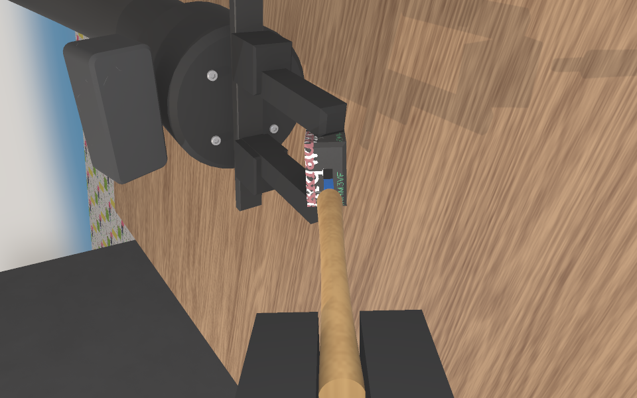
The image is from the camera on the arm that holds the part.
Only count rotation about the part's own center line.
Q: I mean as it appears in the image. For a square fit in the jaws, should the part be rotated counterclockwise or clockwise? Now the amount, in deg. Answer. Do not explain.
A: 0°
